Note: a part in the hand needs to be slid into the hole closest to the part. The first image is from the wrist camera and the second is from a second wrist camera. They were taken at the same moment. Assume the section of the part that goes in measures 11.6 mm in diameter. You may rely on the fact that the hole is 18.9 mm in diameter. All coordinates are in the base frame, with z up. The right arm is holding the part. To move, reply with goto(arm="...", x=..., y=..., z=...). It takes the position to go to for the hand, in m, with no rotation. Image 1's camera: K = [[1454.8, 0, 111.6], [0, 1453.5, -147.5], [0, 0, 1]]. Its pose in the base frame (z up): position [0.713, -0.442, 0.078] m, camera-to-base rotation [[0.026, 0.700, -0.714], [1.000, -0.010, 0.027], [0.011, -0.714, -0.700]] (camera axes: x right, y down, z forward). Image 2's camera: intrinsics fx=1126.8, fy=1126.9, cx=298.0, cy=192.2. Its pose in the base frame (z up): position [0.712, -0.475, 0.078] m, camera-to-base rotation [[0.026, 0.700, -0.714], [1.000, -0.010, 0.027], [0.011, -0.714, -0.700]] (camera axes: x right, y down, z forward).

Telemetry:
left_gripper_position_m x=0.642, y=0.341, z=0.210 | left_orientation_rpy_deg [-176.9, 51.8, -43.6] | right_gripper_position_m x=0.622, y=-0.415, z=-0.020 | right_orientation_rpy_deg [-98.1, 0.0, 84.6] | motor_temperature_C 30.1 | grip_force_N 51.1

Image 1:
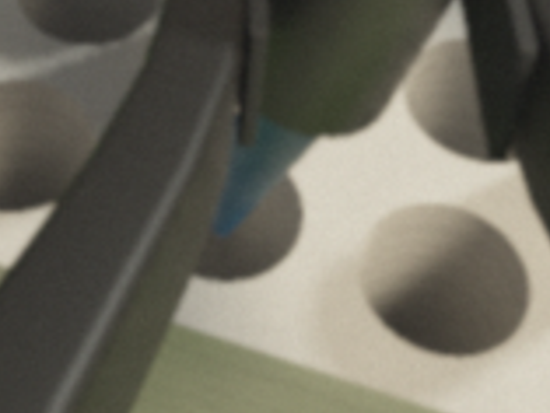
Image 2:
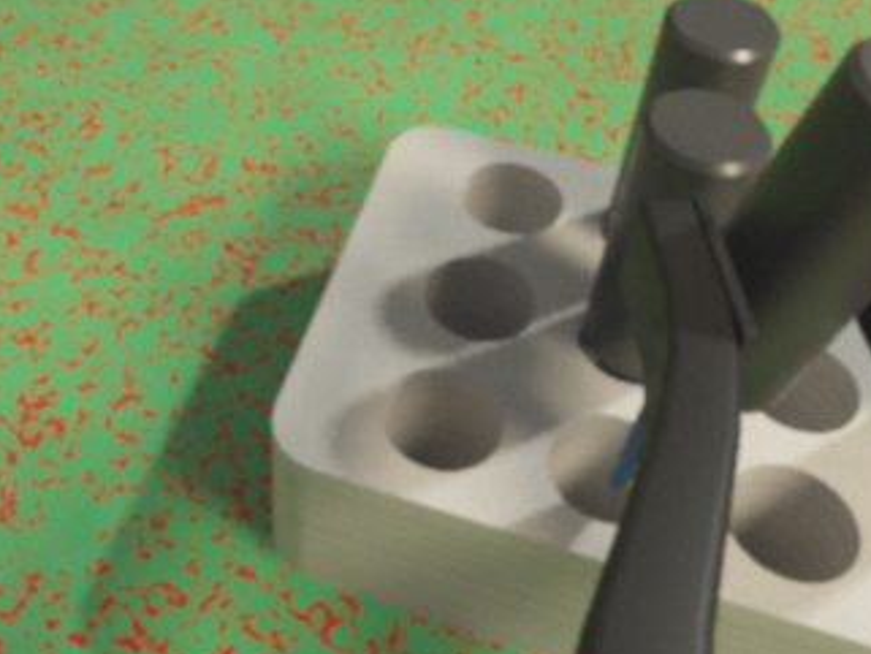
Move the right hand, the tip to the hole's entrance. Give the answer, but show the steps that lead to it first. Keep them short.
Now at x=0.622, y=-0.415, z=-0.020
Move by x=-0.003, y=0.000, z=-0.001
x: 0.622 - 0.003 = 0.619
y: -0.415 + 0.000 = -0.415
z: -0.020 - 0.001 = -0.021
Answer: goto(arm="right", x=0.619, y=-0.415, z=-0.021)

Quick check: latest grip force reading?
51.1 N
